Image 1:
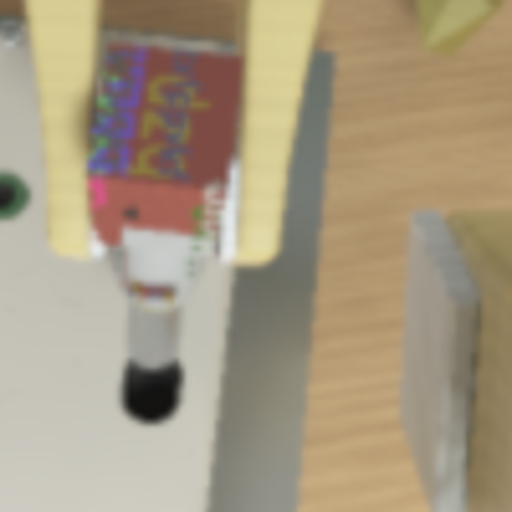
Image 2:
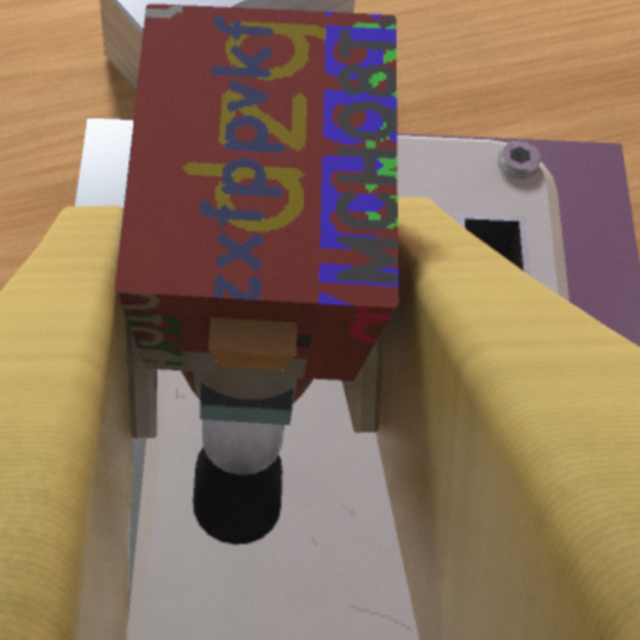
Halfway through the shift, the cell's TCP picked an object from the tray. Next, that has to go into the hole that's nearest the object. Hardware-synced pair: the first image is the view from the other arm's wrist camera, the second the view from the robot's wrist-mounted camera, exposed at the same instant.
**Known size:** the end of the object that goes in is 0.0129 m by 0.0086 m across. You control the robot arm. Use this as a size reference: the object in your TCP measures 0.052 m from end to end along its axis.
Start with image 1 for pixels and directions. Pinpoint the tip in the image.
[153, 336]
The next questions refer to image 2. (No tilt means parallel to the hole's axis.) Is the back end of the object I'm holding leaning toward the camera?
Yes.
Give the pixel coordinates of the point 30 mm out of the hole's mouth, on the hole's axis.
[244, 355]
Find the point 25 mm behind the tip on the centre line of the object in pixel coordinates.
[251, 314]
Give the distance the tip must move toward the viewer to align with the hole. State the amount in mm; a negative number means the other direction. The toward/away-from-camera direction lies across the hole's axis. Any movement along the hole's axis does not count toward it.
0
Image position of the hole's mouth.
[237, 485]
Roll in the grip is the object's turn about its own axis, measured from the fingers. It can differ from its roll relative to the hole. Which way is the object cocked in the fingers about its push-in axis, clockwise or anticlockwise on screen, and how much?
clockwise, 5.5°
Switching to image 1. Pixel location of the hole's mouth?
[152, 386]
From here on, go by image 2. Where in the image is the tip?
[243, 419]
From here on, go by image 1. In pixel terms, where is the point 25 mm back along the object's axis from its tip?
[159, 238]
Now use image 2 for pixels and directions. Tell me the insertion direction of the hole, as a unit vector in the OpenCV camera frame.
[0.02, 0.57, 0.82]
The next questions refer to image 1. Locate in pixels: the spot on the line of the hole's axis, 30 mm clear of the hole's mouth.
[158, 293]
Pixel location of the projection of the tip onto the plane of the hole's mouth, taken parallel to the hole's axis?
[150, 386]
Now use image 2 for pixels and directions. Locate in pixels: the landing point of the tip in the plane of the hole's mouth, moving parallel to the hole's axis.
[239, 486]
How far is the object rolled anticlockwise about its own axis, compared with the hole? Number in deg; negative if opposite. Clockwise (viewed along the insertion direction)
0.0
